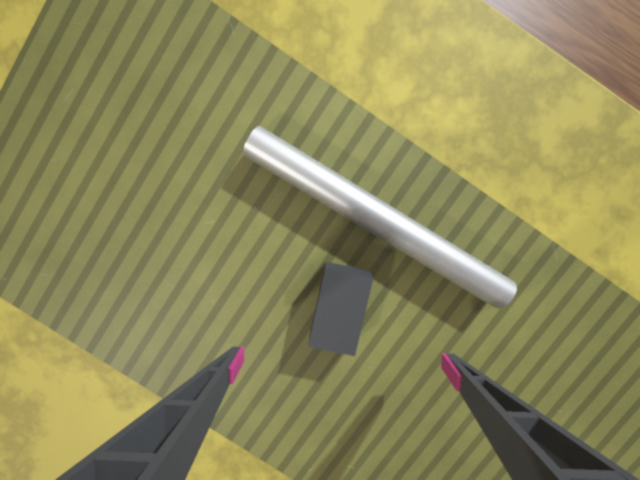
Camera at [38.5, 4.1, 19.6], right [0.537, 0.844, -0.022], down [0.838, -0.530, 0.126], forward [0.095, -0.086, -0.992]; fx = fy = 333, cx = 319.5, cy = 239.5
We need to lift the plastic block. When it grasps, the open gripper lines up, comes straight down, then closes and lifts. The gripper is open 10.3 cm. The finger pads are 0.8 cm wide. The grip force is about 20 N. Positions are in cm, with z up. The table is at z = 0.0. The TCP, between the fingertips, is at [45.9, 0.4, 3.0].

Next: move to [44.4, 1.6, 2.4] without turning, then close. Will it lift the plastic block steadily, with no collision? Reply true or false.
false

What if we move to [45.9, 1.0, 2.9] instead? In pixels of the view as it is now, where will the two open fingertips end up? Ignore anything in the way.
[255, 346] and [451, 352]
